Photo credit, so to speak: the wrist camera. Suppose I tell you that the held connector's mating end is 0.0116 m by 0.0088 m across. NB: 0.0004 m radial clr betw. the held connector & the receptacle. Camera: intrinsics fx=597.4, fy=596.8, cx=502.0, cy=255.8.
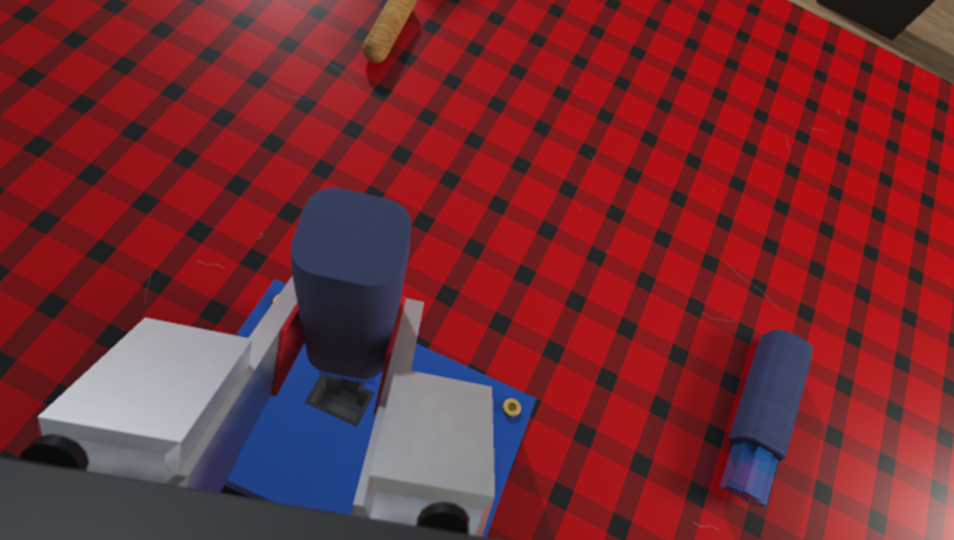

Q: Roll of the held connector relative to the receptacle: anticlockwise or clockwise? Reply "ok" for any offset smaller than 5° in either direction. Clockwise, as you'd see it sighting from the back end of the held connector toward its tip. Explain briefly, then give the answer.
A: Across its tip, its midline runs from x=324, y=359 to x=379, y=370
Matched to the receptacle, that would run from x=326, y=353 to x=376, y=376
So it's rolled about 14° anticlockwise
So: Anticlockwise
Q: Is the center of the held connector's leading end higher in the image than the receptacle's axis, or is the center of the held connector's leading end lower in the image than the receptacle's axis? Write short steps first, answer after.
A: Tip at x=351, y=365, receptacle at x=339, y=397
Gap along the axis ≈ 30.3 mm
Pushed straight in, it lands at x=351, y=402
Its miss has a component of 4.3 px toward the bottom of the picture
Scale that way ≈ 3.93 px/mm
Offset = 4.3 / 3.93 = 1.1 mm
So: Lower
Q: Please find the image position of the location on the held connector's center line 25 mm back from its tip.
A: x=352, y=320
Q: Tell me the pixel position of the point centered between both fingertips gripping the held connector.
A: x=355, y=315
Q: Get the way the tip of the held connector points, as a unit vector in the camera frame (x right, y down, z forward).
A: [-0.22, 0.47, 0.85]
